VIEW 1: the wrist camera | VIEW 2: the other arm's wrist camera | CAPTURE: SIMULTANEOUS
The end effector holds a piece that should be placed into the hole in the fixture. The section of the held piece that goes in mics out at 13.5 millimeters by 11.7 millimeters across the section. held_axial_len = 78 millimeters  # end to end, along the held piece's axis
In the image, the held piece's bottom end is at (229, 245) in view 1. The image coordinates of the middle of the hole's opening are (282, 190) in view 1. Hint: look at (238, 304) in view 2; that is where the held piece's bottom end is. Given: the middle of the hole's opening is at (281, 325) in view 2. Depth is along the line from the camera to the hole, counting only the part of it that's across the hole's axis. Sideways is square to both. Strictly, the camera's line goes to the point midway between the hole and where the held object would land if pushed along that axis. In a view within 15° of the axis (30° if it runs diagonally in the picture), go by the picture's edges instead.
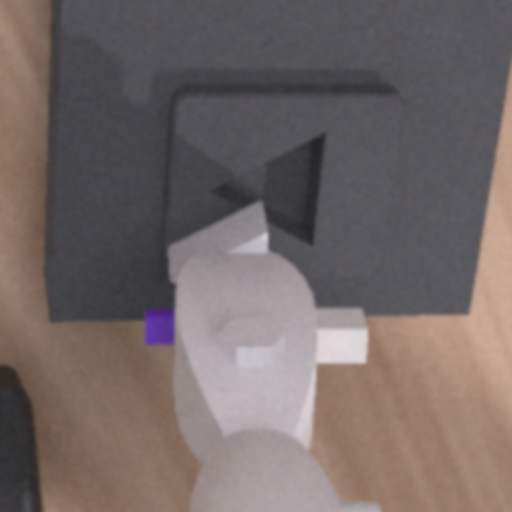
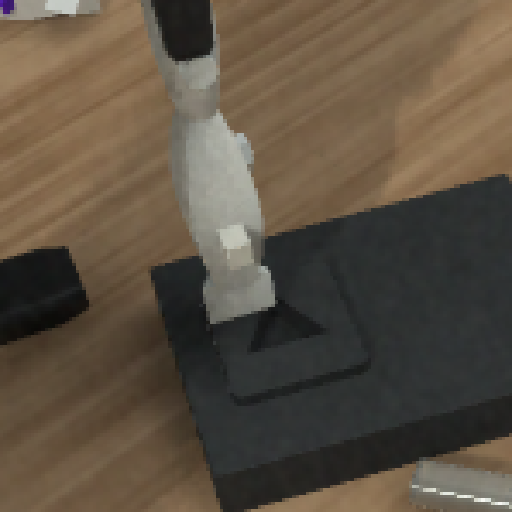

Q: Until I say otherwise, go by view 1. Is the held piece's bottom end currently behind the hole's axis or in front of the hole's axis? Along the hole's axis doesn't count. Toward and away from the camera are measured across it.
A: Behind
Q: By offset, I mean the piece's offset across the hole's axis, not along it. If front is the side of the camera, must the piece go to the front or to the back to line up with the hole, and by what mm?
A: To the front, 3.4 mm.
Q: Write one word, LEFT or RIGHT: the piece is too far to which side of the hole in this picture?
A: LEFT
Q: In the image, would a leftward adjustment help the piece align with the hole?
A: No
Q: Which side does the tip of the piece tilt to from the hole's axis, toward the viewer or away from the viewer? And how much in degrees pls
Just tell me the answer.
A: 3 degrees away
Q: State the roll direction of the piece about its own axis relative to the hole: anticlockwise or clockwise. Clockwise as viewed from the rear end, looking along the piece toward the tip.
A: Anticlockwise
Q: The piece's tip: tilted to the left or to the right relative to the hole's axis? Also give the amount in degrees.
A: 6 degrees right
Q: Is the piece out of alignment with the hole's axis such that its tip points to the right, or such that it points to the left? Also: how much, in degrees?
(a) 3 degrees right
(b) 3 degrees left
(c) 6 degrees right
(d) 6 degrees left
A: c
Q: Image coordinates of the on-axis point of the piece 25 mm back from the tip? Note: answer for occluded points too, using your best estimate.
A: (243, 351)
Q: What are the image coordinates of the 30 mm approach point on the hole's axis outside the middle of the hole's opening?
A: (339, 313)
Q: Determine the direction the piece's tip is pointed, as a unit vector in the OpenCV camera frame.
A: [0.00, -0.41, 0.91]
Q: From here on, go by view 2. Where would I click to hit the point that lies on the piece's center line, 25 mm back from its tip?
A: (216, 199)
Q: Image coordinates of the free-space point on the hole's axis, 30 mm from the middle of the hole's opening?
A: (263, 210)
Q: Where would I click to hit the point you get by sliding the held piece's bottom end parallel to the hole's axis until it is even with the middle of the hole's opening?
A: (239, 311)
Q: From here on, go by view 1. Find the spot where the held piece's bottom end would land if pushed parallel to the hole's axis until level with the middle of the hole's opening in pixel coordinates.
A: (226, 238)
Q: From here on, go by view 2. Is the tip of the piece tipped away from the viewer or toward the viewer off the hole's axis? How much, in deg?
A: 6 degrees toward
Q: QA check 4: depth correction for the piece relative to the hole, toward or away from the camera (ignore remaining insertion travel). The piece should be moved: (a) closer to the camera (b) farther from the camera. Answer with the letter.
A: a
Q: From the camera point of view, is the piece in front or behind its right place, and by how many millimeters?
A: Behind, 5.8 mm
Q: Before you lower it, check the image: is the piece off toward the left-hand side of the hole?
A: Yes
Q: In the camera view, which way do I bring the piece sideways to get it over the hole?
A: To the right
